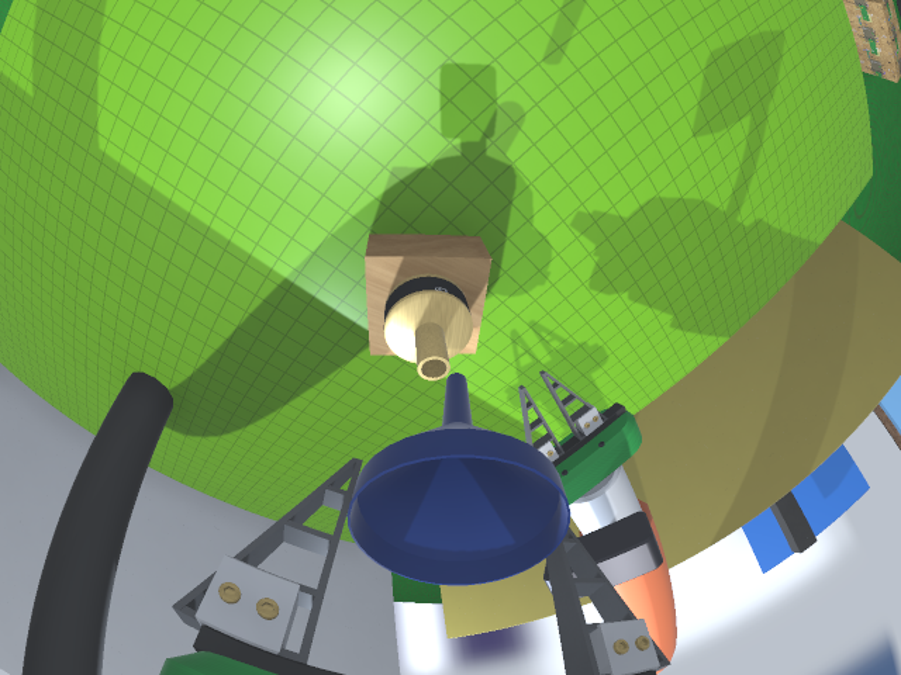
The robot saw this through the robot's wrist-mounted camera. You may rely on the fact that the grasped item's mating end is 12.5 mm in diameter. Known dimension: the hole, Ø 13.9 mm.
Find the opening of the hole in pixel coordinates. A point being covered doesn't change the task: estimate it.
x=433, y=368
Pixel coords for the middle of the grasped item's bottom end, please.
x=456, y=381
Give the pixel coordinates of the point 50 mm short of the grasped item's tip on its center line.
x=457, y=448
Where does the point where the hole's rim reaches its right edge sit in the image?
x=446, y=366
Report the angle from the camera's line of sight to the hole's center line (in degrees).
44°
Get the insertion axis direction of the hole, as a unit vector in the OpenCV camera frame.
[-0.13, -0.62, 0.77]
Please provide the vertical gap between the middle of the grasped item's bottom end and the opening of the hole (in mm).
20 mm
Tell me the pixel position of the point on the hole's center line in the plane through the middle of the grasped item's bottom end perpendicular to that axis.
x=437, y=396
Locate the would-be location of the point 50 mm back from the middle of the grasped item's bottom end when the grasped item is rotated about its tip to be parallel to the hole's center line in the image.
x=474, y=471
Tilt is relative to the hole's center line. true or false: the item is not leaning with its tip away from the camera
false
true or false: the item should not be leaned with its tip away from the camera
true
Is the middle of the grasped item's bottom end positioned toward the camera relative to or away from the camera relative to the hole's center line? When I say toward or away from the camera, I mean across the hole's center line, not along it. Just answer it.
Toward
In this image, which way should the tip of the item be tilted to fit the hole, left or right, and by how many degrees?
Left, 6 degrees
